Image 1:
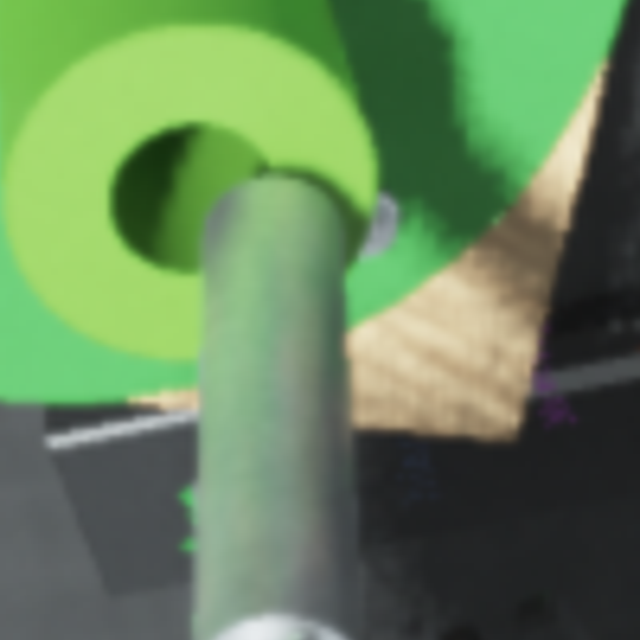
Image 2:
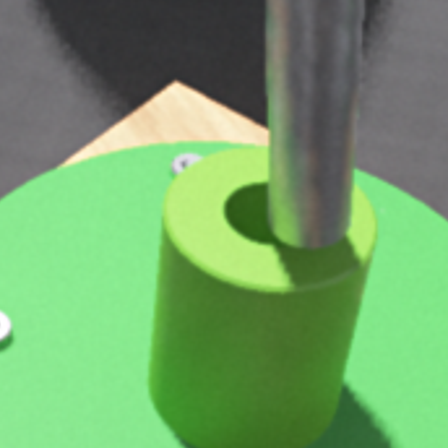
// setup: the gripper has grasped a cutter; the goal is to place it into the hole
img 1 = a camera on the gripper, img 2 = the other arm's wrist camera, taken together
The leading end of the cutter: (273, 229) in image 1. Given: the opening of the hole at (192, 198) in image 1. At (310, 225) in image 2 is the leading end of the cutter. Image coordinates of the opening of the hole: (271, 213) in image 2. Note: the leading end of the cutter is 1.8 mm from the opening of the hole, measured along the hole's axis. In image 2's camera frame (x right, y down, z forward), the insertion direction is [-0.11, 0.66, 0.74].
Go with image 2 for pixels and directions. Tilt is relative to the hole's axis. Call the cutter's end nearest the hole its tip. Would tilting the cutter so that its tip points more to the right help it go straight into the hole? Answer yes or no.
no
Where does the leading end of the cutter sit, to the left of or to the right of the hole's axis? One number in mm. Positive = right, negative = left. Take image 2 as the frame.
4.2
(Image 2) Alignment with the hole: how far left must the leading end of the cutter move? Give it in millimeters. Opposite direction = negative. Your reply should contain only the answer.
4.2
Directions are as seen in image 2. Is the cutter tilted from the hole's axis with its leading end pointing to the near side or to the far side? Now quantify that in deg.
far side, 3 degrees
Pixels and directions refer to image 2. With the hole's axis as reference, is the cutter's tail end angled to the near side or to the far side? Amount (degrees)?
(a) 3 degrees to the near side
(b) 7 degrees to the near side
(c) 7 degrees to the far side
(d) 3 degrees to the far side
a
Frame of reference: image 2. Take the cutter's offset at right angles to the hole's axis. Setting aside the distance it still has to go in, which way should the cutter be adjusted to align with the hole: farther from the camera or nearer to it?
Farther
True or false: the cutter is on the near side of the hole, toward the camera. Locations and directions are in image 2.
True
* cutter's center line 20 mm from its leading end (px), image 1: (275, 425)
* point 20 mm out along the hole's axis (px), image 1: (223, 363)
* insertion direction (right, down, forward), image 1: [-0.13, -0.35, 0.93]
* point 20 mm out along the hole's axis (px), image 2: (297, 56)
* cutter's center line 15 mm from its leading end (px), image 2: (312, 111)
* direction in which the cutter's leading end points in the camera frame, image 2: [0.01, 0.64, 0.77]
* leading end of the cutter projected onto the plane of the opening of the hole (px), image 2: (307, 237)
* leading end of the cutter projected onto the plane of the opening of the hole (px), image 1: (270, 216)
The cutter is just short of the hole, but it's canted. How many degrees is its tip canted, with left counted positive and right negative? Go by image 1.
-7°
